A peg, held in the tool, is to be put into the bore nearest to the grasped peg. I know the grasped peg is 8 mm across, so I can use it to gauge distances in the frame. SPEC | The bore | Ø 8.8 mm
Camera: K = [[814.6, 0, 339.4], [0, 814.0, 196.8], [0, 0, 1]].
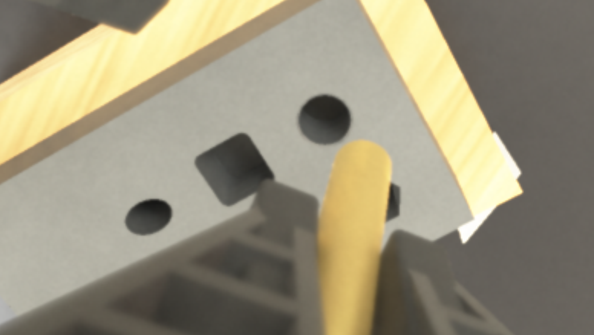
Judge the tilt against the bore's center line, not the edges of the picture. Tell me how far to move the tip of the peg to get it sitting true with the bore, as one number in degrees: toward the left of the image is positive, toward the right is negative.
9°

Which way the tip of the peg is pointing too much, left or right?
It points too much to the right.

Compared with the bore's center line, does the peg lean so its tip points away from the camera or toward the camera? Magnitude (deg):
toward, 4°

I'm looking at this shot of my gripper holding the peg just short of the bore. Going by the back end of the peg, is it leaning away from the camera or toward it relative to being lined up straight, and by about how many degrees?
Away from the camera, 4°

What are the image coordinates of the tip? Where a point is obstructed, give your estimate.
[362, 166]

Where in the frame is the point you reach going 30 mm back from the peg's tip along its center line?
[337, 294]

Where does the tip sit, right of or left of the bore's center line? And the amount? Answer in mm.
right, 4.9 mm

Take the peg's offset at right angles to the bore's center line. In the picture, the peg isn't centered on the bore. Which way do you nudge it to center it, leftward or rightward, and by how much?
Leftward, 4.9 mm

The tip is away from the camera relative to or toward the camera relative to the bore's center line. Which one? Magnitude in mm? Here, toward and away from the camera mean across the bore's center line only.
toward, 1.4 mm

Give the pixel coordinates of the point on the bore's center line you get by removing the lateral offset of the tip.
[328, 179]

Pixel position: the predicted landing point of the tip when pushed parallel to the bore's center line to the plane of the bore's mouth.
[353, 109]

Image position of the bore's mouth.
[324, 121]

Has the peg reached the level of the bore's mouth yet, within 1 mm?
no

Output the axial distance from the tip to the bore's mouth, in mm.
25.5 mm

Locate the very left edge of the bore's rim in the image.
[298, 123]

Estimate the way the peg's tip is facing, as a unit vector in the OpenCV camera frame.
[0.11, -0.49, 0.87]
